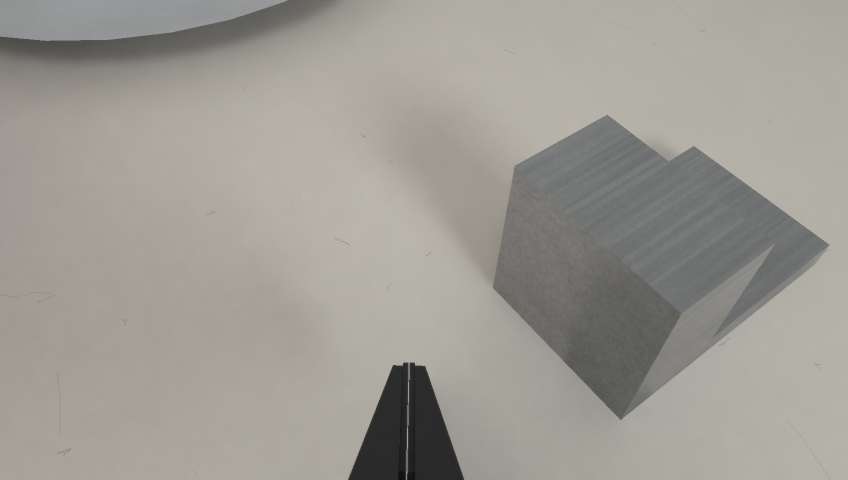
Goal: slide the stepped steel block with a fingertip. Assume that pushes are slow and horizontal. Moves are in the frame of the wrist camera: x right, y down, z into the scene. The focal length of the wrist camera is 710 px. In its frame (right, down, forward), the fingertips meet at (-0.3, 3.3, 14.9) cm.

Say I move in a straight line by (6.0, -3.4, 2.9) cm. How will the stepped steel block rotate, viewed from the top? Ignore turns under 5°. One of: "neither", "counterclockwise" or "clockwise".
neither

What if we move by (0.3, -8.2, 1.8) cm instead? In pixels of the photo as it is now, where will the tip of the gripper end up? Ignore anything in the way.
(423, 33)

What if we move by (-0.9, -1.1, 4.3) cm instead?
(377, 322)

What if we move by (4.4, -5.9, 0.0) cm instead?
(615, 115)

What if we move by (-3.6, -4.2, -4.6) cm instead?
(157, 180)

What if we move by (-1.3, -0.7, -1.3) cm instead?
(341, 377)

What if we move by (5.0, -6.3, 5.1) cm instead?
(588, 134)

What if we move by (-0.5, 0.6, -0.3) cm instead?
(384, 430)
